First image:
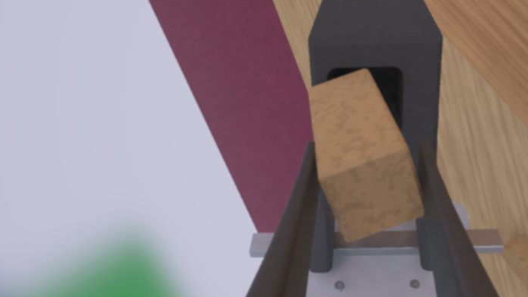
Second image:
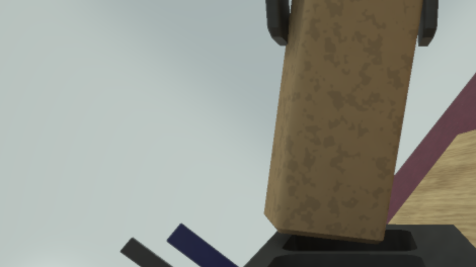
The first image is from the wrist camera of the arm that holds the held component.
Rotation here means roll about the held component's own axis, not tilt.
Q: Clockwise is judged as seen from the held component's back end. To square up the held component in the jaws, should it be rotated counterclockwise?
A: no
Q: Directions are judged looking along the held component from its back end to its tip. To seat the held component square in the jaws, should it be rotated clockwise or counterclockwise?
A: clockwise
